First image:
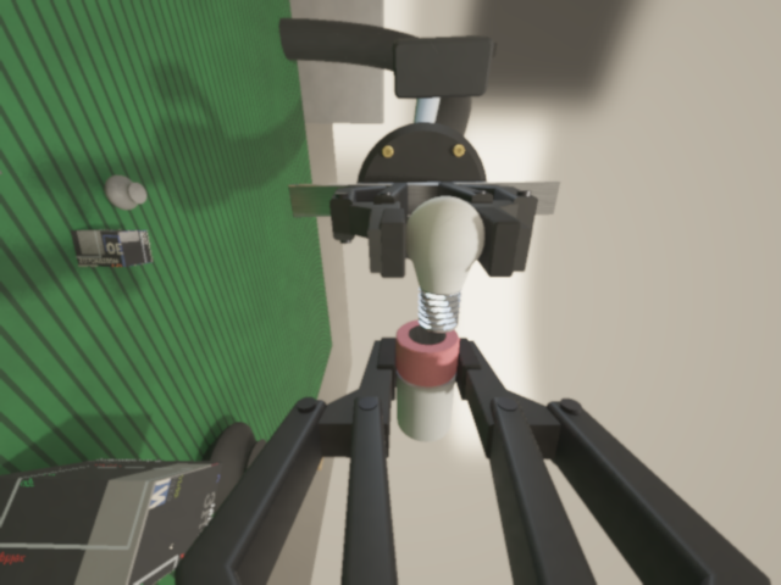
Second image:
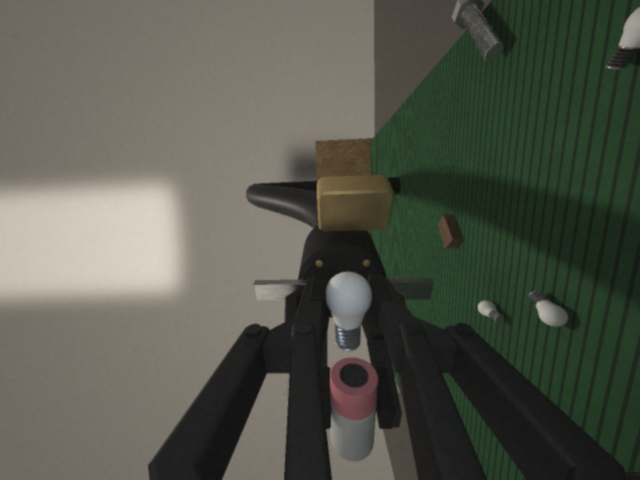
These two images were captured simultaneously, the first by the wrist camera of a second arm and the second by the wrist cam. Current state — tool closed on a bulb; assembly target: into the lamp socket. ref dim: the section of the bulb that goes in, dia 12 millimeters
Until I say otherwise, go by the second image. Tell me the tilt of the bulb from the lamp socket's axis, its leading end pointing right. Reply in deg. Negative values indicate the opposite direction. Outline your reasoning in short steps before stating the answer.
Leading end at (347, 342)
30 mm back along its center line: (348, 284)
If it were straight, that would be at (348, 284)
The difference has a component of 0.0 px right
At about 2.37 px/mm, that's 0.0 / 2.37 = 0.0 mm
Its back end leans asin(0.0 / 30) = 0° that way
Answer: 0

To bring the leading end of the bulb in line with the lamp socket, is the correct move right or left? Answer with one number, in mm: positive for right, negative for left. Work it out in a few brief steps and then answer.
Leading end at (347, 342), lamp socket at (353, 374)
Gap along the axis ≈ 9.7 mm
Pushed straight in, it lands at (347, 359)
Its miss has a component of 6.9 px left
Scale that way ≈ 2.21 px/mm
Offset = 6.9 / 2.21 = 3.1 mm
Answer: 3.1

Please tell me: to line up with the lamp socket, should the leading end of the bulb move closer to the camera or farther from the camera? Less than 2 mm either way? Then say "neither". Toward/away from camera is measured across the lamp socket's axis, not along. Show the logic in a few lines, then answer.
The second image: leading end at (347, 342), lamp socket at (353, 374)
The first image: leading end at (438, 322), lamp socket at (427, 334)
Let g be the gap along the axis, d the offset away from the second image's camera, and s the offset to the right in the second image
s ≈ -3.1 mm
In the second image it looks 12.8 mm out along the axis: 0.69 g + 0.73 d + 0.01 s = 12.8
In the first image it looks 3.6 mm out along the axis: 0.84 g - 0.54 d = 3.6
Solving: g = 9.7 mm, d = 8.4 mm
Answer: Closer

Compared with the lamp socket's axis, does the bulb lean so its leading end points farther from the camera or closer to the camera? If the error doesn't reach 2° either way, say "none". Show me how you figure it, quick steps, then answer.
If it were straight, the bulb would be seen about 49° from end-on
It's seen about 49° from end-on
Its back end leans 49 - 49 = 0°
Answer: none

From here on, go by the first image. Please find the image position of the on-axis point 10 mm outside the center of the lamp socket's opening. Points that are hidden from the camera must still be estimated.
(428, 307)

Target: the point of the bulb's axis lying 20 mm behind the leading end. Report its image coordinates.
(442, 256)

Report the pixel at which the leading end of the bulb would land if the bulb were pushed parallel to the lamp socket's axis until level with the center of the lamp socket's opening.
(436, 350)
